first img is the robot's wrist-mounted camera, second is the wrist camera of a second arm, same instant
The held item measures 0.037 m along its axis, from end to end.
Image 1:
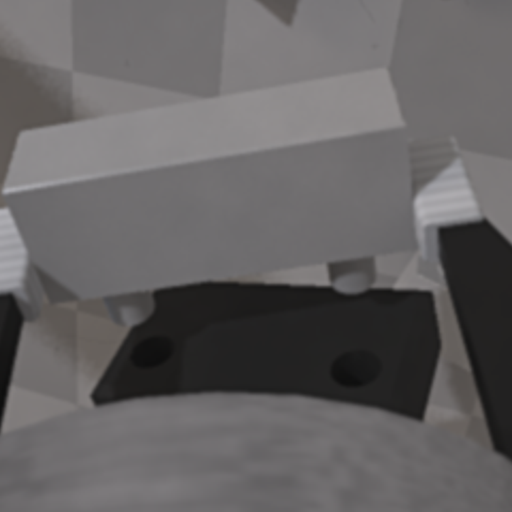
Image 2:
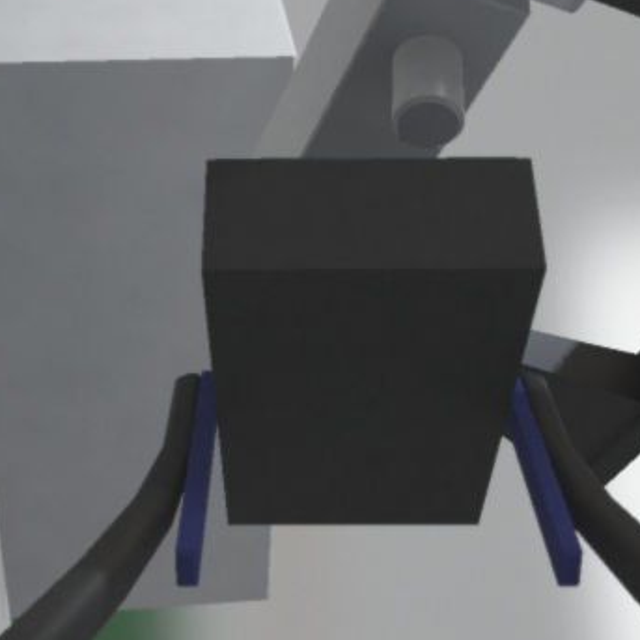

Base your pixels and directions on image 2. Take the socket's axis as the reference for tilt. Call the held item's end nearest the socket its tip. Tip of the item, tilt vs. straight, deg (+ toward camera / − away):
5°
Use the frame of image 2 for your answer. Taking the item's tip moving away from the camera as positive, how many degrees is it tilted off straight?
-5°
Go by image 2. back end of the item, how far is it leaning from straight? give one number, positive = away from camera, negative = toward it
+5°
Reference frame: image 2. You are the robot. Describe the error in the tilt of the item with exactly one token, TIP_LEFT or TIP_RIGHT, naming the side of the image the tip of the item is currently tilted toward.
TIP_LEFT
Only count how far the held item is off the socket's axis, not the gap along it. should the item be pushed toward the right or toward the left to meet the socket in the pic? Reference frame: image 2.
toward the right
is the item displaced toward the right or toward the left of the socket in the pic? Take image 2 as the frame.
toward the left
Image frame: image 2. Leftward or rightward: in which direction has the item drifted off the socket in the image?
Leftward
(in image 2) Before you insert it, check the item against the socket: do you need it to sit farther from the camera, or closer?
Farther
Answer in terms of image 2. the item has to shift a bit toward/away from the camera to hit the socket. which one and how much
away, 1 mm
